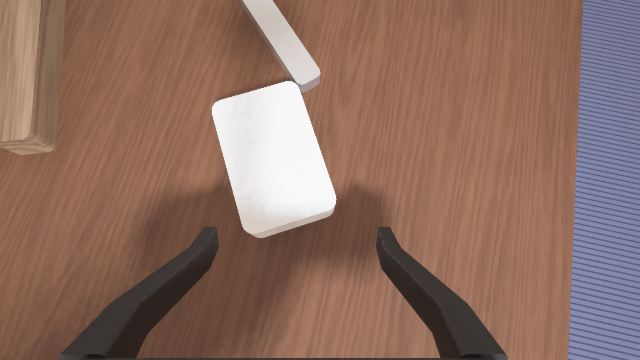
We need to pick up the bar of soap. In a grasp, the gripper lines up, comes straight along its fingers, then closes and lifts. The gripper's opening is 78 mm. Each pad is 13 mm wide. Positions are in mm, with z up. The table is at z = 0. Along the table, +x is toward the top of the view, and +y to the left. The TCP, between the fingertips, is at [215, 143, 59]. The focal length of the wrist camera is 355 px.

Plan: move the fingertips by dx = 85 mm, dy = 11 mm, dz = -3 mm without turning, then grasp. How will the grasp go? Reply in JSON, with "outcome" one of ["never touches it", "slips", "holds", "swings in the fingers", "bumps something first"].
{"outcome": "never touches it"}
